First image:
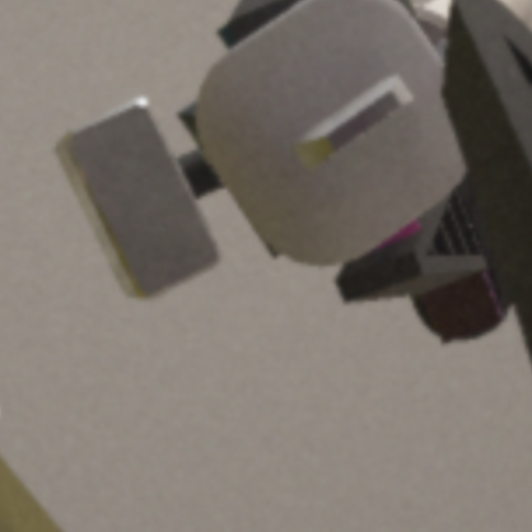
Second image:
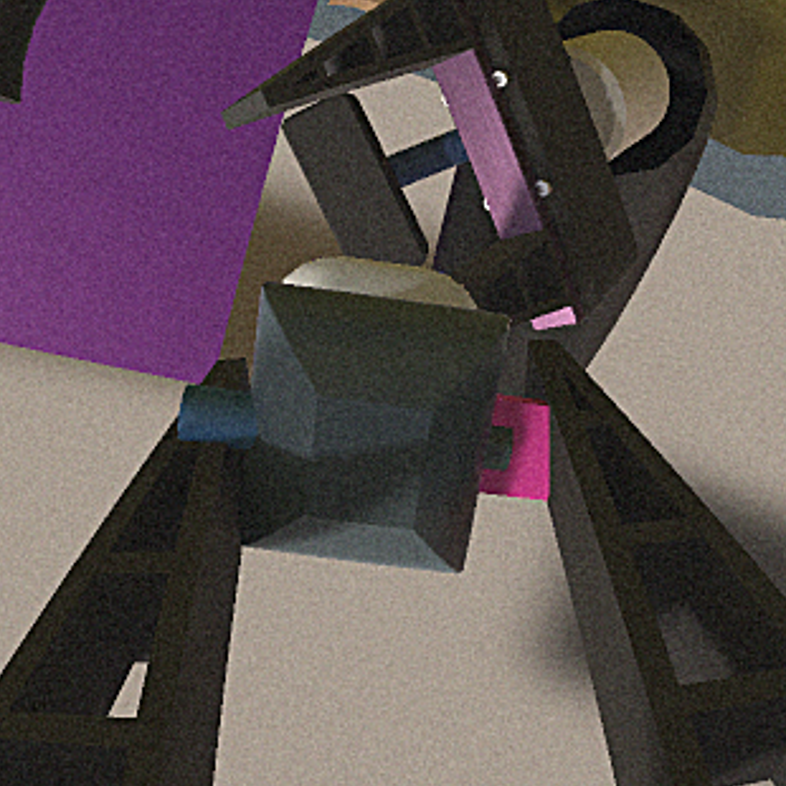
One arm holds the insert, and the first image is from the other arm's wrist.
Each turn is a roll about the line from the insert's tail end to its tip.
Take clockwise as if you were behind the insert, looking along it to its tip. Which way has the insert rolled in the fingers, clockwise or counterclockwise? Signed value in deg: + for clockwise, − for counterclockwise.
11

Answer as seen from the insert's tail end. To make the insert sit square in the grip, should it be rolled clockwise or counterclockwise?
Counterclockwise

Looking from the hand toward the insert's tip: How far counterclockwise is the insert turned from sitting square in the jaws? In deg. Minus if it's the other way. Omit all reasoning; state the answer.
-11

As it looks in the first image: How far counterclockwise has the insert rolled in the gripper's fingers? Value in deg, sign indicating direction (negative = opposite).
11
